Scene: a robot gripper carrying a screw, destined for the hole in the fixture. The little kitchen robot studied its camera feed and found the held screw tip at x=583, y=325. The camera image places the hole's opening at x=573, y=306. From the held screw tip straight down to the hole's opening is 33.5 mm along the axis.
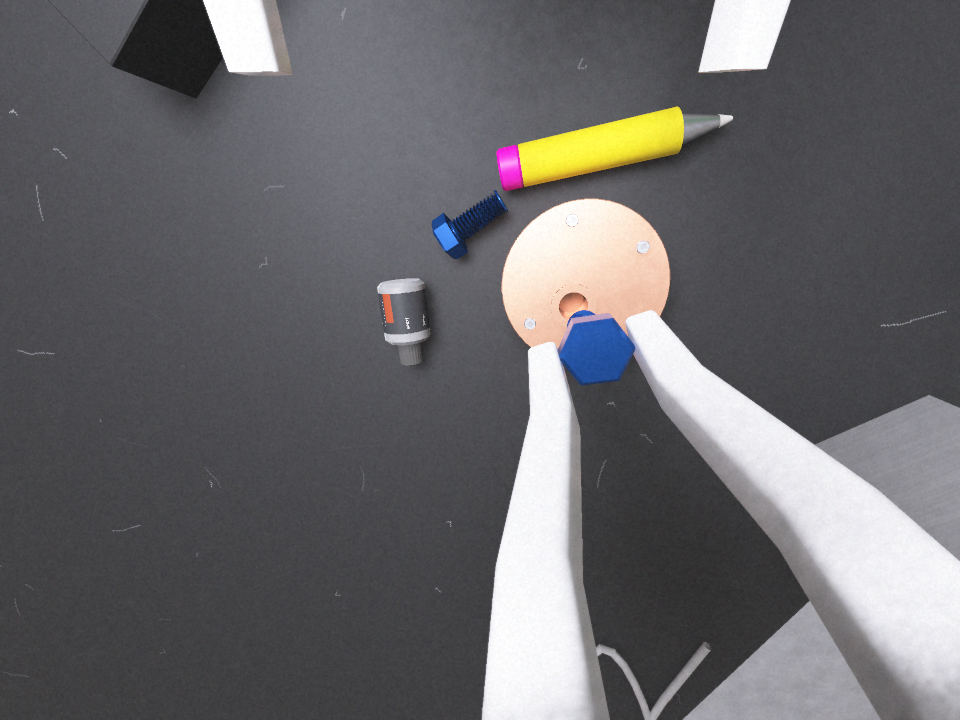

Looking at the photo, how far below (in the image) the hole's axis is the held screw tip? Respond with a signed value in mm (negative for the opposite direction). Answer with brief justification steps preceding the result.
Tip at x=583, y=325, hole at x=573, y=306
Gap along the axis ≈ 33.5 mm
Pushed straight in, it lands at x=574, y=308
Its miss has a component of 1.4 px down in the image
Scale that way ≈ 2.25 px/mm
Offset = 1.4 / 2.25 = 0.6 mm
=> 0.6
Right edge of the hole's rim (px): x=588, y=307
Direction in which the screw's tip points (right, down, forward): [0.12, -0.31, 0.94]
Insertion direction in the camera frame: [0.12, -0.31, 0.94]
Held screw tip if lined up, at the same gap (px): x=582, y=323
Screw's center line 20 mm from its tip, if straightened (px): x=590, y=340
